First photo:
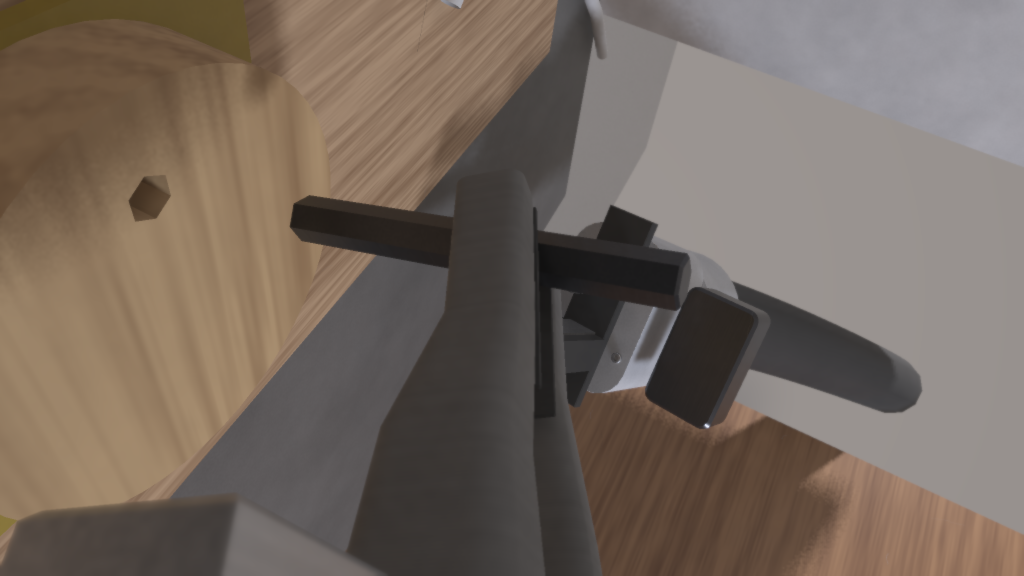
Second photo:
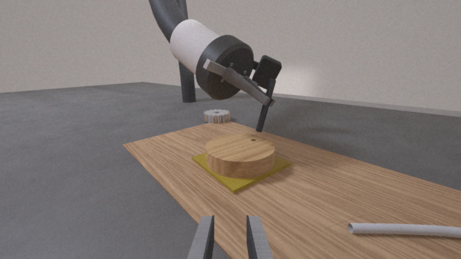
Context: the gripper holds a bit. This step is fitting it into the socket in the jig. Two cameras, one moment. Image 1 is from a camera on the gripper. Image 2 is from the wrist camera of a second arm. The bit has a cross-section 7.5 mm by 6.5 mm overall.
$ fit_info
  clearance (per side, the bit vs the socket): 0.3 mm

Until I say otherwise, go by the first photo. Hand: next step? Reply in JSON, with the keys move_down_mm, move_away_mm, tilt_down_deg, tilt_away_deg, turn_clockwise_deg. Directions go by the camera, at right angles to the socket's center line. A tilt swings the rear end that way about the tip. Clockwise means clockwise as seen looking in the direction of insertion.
{"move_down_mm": 7.4, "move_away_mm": -12.8, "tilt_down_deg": 12, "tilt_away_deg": 14, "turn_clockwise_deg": 18}
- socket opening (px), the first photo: [150, 198]
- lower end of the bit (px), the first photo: [303, 217]
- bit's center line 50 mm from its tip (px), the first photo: [595, 267]
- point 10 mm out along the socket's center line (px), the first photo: [204, 224]
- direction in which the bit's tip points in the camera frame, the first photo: [-0.90, -0.17, 0.40]
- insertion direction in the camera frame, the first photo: [-0.89, -0.41, 0.20]
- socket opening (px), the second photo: [253, 140]
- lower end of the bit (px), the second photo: [258, 131]
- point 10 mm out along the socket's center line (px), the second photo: [253, 132]
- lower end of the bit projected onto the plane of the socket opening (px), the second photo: [258, 144]
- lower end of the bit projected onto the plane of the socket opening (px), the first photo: [220, 179]
